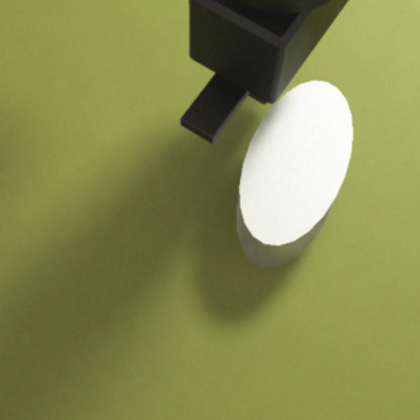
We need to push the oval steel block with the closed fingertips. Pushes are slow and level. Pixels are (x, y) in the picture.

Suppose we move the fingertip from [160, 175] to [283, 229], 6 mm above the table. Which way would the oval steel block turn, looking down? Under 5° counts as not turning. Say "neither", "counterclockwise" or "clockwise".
counterclockwise
